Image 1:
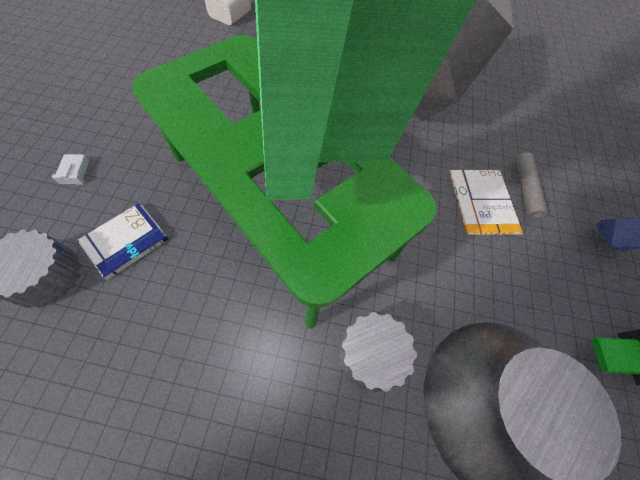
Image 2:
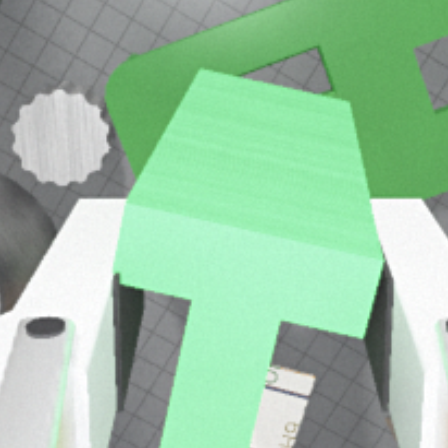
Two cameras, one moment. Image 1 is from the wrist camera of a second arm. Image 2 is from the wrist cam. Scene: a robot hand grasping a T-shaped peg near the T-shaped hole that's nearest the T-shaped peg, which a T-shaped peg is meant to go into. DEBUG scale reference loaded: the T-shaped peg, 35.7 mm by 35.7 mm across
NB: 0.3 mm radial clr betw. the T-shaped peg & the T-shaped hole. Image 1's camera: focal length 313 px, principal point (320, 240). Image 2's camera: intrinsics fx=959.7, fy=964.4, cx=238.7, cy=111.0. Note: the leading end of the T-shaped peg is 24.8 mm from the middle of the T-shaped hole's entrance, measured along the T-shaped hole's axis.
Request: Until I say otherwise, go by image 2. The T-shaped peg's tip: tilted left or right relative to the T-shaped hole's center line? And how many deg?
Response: 5° right
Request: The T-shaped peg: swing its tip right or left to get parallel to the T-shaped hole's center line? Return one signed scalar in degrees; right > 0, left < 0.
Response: -5
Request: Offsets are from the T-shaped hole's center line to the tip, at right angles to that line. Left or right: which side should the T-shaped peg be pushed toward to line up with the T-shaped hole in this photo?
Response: right
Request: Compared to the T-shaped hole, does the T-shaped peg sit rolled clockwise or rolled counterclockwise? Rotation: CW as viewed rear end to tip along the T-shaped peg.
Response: Clockwise
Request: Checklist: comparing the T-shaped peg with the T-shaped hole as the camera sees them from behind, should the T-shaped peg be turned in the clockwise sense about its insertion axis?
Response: No
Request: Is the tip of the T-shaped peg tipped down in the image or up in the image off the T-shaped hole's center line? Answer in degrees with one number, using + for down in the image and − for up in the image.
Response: -2
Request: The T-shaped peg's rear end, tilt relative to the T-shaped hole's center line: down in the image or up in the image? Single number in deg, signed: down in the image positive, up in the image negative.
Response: 2
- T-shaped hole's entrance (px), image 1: (315, 179)
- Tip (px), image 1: (325, 144)
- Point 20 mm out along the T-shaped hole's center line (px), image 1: (319, 140)
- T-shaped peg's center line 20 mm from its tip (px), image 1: (337, 88)
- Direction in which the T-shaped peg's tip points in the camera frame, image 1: [-0.13, 0.37, 0.92]
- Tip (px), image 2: (258, 157)
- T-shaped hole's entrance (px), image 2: (276, 136)
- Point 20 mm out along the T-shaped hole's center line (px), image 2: (281, 154)
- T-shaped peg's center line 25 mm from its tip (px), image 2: (253, 189)
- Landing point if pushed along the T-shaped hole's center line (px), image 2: (253, 135)
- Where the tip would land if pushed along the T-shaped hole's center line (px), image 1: (319, 192)
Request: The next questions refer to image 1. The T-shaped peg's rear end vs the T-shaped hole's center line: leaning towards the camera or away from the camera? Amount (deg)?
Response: 4° towards
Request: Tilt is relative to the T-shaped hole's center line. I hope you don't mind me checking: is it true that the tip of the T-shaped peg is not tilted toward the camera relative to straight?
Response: Yes
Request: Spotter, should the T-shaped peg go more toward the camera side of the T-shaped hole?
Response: No
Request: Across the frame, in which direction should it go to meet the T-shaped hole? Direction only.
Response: left
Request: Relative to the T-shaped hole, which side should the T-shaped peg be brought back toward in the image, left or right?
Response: Left
